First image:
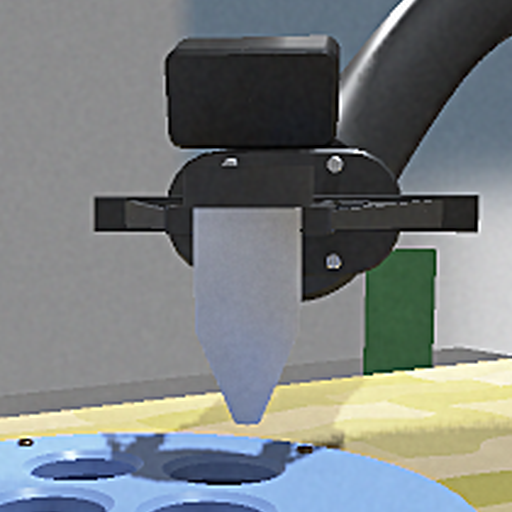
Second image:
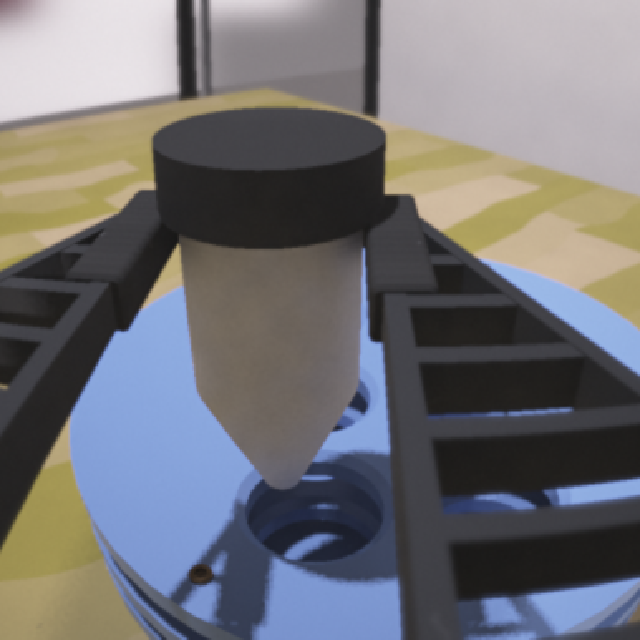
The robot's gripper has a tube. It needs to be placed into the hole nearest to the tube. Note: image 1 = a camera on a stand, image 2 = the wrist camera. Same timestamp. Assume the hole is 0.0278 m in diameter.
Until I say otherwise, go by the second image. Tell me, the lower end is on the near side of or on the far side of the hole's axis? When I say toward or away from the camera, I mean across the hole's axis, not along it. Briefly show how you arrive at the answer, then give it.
The second image: lower end at (282, 476), hole at (314, 502)
The first image: lower end at (247, 422), hole at (223, 468)
Let g be the gap along the axis, d the offset away from the second image's camera, and s the offset to the right in the second image
s ≈ -5.9 mm
In the second image it looks 4.9 mm out along the axis: 0.66 g + 0.75 d + 0.03 s = 4.9
In the first image it looks 11.9 mm out along the axis: 0.97 g - 0.26 d + 0.02 s = 11.9
Solving: g = 11.5 mm, d = -3.3 mm
=> near side
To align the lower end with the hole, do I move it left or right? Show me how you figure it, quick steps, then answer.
Lower end at (282, 476), hole at (314, 502)
Gap along the axis ≈ 11.5 mm
Pushed straight in, it lands at (285, 515)
Its miss has a component of 30.0 px left
Scale that way ≈ 5.1 px/mm
Offset = 30.0 / 5.1 = 5.9 mm
=> right
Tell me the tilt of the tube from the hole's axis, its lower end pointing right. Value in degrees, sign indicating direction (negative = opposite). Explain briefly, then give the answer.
Lower end at (282, 476)
50 mm back along its center line: (271, 230)
If it were straight, that would be at (271, 230)
The difference has a component of 0.0 px right
At about 6.93 px/mm, that's 0.0 / 6.93 = 0.0 mm
Its top leans asin(0.0 / 50) = 0° that way
=> 0
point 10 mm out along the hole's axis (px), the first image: (223, 430)
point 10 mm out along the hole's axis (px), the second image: (314, 468)
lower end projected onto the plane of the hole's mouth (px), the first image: (246, 465)
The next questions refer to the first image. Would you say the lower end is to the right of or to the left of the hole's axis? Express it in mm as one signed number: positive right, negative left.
+6.1
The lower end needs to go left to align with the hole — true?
yes
